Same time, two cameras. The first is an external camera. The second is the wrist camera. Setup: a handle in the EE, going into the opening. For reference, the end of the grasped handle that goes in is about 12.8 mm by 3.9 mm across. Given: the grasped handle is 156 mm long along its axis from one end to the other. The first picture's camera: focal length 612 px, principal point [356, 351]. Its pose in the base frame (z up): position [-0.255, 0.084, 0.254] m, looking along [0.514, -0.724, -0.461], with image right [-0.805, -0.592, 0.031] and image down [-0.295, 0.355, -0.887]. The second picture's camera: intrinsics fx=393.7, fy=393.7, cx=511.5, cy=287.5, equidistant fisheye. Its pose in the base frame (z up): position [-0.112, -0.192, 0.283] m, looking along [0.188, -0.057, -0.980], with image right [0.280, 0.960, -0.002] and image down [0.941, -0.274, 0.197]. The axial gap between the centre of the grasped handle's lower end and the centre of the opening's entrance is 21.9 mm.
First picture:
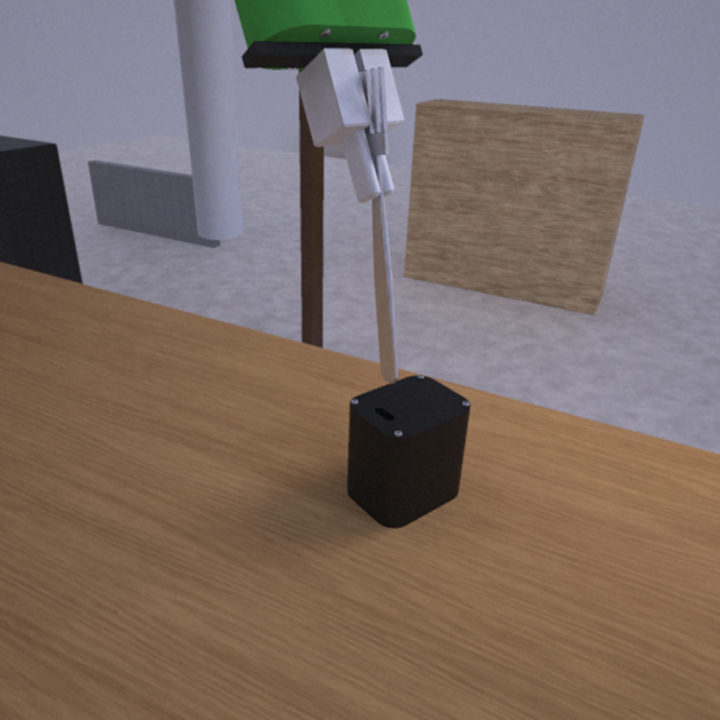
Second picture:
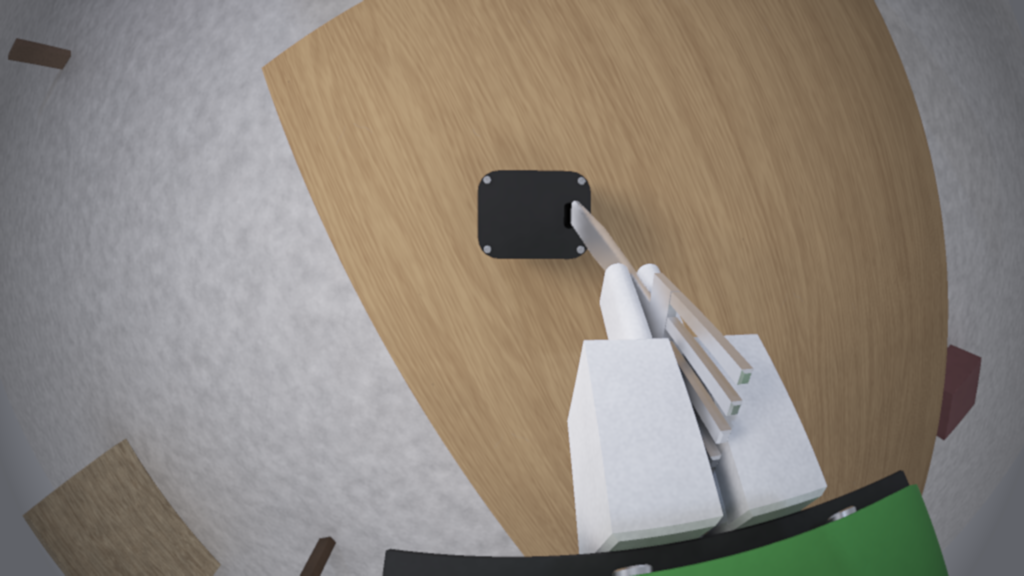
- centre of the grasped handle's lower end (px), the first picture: [389, 381]
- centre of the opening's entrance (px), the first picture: [384, 413]
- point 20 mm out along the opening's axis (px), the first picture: [386, 383]
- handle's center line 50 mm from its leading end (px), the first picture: [384, 292]
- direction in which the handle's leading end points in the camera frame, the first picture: [0.08, 0.94, 0.33]
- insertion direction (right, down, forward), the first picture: [-0.03, 0.89, 0.46]
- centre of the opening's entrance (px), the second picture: [569, 215]
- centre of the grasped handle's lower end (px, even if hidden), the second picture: [574, 212]
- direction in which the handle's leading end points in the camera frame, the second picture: [0.00, -0.37, 0.93]
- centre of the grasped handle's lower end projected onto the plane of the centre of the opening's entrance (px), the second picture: [568, 211]
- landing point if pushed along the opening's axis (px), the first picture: [387, 415]
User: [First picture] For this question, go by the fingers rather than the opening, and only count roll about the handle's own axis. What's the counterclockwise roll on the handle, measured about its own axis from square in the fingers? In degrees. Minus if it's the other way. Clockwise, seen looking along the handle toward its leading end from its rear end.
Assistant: 0
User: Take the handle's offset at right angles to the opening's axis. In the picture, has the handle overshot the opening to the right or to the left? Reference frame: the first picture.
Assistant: It has overshot to the right.
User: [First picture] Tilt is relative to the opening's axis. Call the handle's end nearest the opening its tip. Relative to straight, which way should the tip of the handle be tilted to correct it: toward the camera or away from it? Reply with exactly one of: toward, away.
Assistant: away
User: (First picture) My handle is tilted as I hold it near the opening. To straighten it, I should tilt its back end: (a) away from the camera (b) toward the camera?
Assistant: b
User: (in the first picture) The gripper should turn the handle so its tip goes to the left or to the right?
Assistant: So the tip goes to the left.
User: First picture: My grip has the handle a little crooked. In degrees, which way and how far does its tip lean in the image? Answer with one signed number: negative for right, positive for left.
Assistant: -7°
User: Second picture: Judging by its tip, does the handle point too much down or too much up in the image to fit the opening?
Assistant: up
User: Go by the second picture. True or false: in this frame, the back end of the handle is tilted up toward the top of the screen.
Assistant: False
